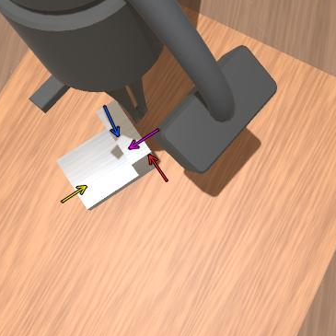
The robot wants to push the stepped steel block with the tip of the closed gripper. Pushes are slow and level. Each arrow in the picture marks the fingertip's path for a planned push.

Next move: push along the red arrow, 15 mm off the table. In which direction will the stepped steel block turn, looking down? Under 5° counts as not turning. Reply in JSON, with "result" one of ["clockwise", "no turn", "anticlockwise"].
{"result": "anticlockwise"}
